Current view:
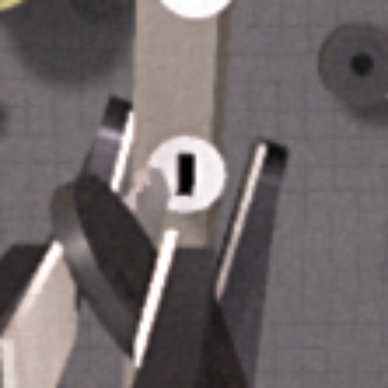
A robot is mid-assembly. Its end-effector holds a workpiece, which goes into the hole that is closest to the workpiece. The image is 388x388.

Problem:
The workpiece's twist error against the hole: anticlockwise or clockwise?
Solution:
The twist error is anticlockwise.
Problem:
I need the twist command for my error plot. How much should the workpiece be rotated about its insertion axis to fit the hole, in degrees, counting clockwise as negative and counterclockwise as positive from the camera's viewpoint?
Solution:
-34°
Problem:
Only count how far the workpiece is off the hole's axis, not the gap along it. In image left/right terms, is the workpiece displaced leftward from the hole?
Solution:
Yes
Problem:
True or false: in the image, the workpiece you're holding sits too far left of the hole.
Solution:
True
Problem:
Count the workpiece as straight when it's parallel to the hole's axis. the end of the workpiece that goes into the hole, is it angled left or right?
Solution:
right
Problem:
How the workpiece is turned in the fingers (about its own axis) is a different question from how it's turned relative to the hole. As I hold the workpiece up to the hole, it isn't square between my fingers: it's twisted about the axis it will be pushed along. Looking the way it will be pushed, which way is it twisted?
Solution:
Counterclockwise
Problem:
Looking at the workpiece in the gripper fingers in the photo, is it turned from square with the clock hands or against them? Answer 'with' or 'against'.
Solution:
against
